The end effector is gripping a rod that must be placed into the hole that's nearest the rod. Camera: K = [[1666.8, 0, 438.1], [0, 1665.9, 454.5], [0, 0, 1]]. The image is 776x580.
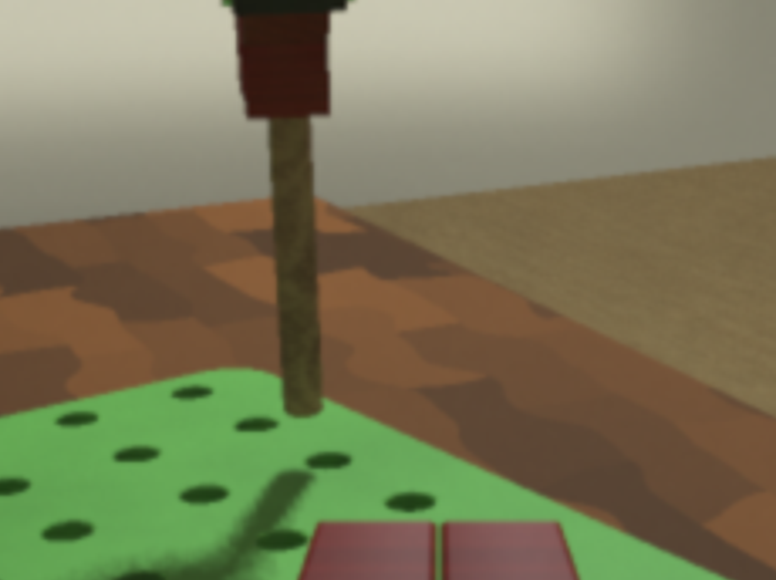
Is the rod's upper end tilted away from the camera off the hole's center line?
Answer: No
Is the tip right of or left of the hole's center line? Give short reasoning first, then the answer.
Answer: Tip at [303, 410], hole at [327, 460]
Gap along the axis ≈ 11.1 mm
Pushed straight in, it lands at [306, 462]
Its miss has a component of 22.1 px left
Scale that way ≈ 4.99 px/mm
Offset = 22.1 / 4.99 = 4.4 mm
Answer: Left
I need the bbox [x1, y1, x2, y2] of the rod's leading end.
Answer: [285, 402, 321, 418]
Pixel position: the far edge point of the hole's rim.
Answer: [327, 452]
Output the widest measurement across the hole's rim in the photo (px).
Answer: 47
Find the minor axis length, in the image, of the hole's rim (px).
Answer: 16
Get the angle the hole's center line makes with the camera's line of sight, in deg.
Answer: 69
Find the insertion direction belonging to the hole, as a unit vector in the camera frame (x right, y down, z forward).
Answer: [0.02, 0.94, 0.35]
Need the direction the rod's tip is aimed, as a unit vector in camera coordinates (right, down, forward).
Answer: [0.01, 0.89, 0.45]
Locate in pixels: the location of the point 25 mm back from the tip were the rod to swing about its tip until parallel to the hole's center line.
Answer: [297, 288]
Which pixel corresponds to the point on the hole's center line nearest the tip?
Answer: [325, 408]
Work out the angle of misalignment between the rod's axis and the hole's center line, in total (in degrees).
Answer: 6
